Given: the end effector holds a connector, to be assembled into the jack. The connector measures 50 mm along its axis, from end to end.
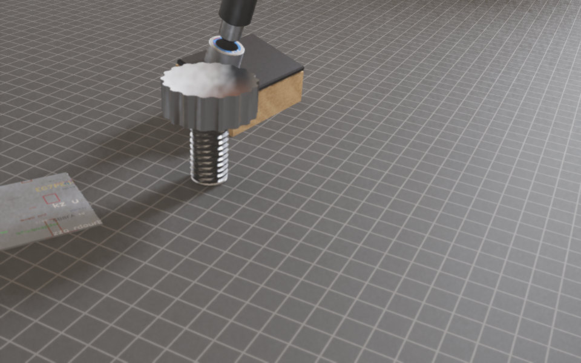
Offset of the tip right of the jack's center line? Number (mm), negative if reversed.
0
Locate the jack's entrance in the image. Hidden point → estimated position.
(226, 45)
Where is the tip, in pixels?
(228, 38)
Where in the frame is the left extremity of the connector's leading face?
(221, 36)
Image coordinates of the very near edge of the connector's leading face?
(227, 41)
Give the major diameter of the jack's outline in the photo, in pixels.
24
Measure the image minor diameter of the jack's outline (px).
11
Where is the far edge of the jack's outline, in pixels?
(228, 39)
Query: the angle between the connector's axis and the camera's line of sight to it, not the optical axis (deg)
63
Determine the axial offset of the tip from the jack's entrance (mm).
4
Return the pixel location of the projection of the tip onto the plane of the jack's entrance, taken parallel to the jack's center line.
(227, 44)
